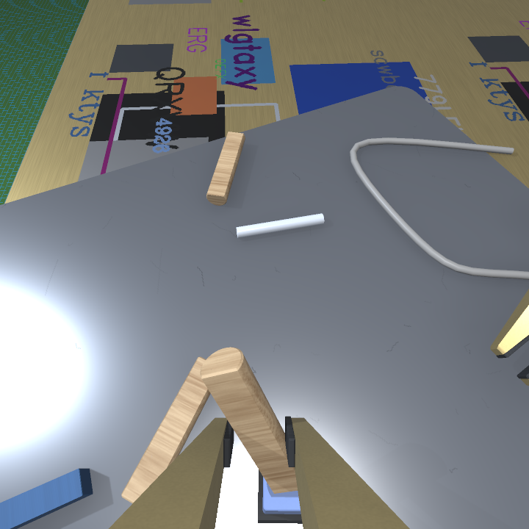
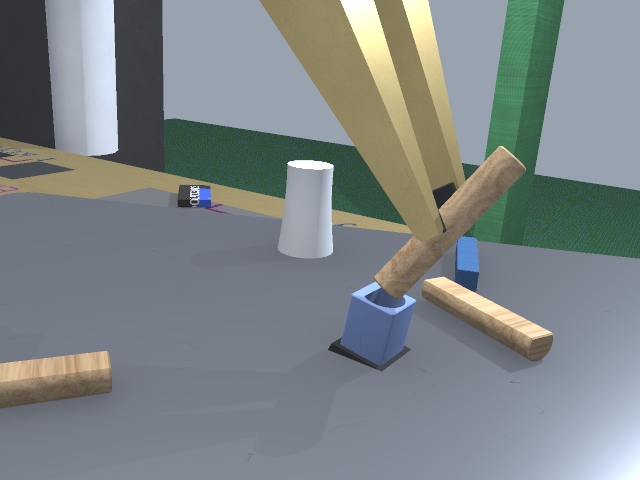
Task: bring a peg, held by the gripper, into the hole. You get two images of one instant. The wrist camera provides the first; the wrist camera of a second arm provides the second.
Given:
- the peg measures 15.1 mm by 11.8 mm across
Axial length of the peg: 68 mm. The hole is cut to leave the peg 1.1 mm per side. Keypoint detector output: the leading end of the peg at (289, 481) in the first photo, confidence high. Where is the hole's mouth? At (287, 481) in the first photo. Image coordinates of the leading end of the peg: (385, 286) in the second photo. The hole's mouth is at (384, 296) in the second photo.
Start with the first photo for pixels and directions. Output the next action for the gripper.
Tilt the peg's rear end 21° to the right and 22° toward the bottom of the picture, pivoting on its tip. Then slide it straight in.
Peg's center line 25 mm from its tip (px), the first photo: (268, 444)
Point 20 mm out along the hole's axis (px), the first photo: (290, 474)
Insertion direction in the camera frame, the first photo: [-0.01, 0.63, 0.78]
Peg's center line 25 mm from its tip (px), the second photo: (429, 240)
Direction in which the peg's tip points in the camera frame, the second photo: [-0.66, 0.72, 0.22]
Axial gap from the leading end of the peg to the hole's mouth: 4.7 mm
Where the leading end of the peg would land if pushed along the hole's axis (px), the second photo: (382, 296)
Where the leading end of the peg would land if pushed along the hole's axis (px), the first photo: (288, 482)
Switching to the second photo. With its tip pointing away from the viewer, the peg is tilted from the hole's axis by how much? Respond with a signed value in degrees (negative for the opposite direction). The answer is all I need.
-12
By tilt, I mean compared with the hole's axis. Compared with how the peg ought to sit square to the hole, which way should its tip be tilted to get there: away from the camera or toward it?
Away from the camera
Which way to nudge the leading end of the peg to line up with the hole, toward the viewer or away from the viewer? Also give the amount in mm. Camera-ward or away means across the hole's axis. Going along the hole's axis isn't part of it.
0.3 mm away
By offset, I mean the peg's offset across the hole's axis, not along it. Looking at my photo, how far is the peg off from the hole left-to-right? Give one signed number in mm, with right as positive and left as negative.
-0.6 mm
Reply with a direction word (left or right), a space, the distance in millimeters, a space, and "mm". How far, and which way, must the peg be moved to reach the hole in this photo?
right 0.6 mm
